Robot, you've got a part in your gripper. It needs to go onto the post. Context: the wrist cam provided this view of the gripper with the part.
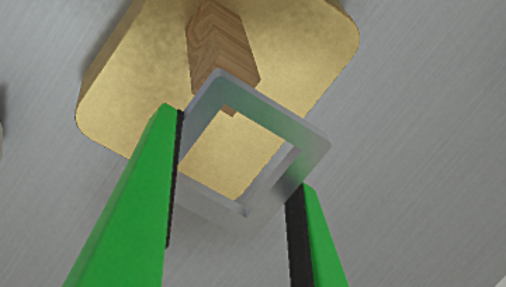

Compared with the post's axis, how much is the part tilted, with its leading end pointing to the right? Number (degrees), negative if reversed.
0
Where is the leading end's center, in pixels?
(233, 153)
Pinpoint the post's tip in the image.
(226, 86)
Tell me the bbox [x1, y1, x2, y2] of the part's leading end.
[137, 64, 329, 230]
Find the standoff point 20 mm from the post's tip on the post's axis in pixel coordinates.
(234, 123)
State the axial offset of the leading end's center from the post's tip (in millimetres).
32
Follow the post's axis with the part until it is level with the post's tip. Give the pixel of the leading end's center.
(221, 89)
